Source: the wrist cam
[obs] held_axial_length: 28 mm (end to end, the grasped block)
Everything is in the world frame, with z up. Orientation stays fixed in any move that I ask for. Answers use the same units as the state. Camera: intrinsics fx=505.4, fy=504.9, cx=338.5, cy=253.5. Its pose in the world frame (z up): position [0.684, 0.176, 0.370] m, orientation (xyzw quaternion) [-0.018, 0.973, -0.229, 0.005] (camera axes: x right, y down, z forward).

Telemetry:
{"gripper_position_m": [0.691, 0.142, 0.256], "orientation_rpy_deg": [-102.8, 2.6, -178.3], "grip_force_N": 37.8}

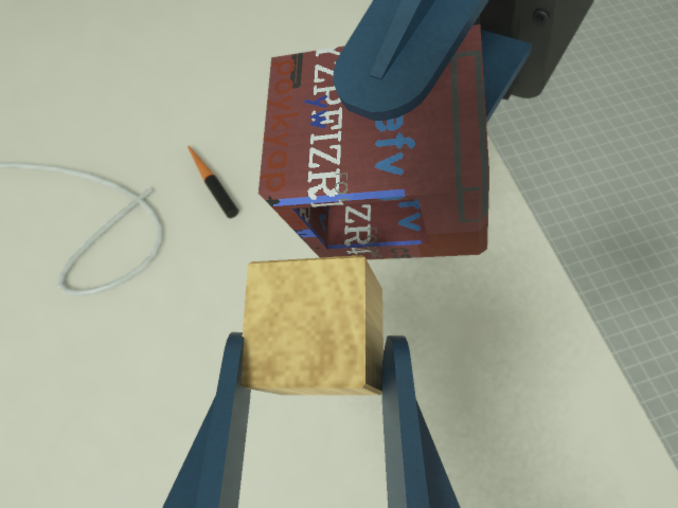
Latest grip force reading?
37.8 N

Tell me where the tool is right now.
[0.691, 0.142, 0.256]
